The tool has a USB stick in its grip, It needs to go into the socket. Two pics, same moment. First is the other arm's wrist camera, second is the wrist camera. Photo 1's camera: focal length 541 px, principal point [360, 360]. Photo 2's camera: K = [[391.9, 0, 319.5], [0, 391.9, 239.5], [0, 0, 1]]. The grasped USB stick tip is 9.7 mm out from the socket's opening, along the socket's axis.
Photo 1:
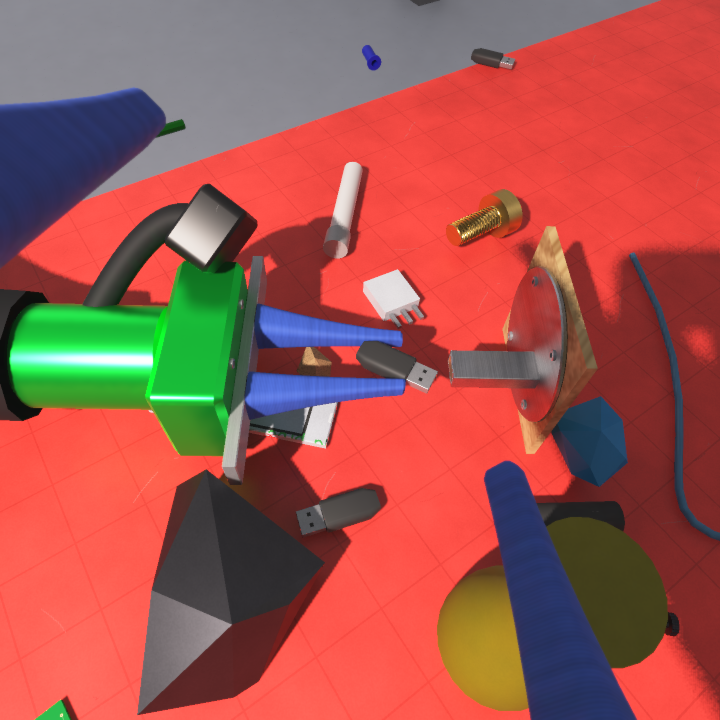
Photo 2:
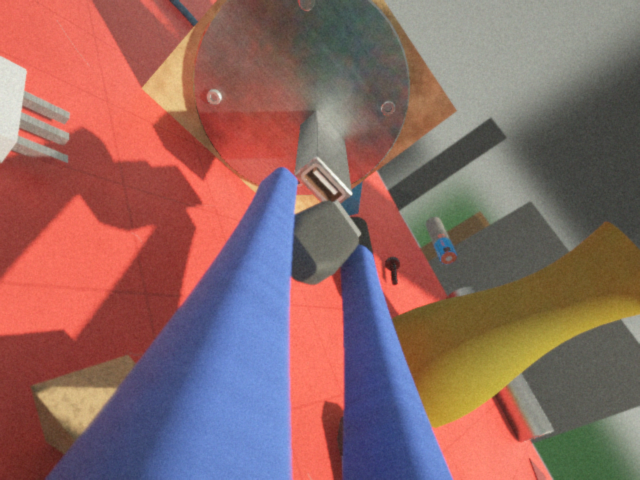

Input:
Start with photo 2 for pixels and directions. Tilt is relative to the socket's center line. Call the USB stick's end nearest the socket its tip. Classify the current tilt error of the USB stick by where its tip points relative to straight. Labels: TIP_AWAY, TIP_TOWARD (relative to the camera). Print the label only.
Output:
TIP_AWAY

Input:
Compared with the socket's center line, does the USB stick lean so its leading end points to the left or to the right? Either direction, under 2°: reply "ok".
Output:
Right

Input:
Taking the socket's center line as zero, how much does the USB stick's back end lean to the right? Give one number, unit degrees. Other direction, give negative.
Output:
-16

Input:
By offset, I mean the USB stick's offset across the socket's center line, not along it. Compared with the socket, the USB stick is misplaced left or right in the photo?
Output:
Right

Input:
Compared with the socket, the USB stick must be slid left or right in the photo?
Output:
Left

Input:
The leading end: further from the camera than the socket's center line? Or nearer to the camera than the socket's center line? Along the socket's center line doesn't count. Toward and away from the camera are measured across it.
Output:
Further

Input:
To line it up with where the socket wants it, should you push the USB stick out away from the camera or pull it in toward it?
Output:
Pull in
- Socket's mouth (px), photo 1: [450, 368]
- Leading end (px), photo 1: [432, 382]
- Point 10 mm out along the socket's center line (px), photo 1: [430, 368]
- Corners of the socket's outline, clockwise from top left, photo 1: [450, 355], [452, 376], [450, 381], [448, 360]
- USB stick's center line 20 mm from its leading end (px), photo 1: [395, 365]
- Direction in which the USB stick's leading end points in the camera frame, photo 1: [0.89, 0.41, -0.22]
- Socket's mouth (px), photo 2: [323, 185]
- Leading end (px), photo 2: [343, 221]
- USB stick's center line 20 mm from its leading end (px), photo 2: [323, 235]
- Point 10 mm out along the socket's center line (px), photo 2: [323, 202]
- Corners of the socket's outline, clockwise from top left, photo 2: [303, 176], [316, 165], [343, 194], [330, 204]
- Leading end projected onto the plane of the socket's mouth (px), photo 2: [342, 203]
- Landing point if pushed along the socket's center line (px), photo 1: [452, 383]

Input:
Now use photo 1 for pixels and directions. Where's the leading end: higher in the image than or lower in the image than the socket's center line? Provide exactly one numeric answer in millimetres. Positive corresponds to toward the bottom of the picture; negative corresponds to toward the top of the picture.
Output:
7.1

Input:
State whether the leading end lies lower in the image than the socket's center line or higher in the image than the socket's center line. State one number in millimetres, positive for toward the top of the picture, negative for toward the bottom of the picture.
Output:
-7.1
